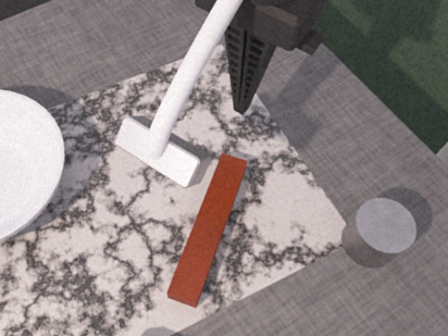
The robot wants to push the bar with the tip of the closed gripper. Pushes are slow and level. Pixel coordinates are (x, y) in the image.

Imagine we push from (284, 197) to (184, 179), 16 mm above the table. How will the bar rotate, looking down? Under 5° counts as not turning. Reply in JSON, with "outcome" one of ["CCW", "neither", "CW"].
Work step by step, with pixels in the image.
In the image, it goes mostly left.
The center of mass is at (209, 226).
The push's line passes above the center of mass.
Pushing left, above the center of mass, turns it counterclockwise.
Answer: {"outcome": "CCW"}
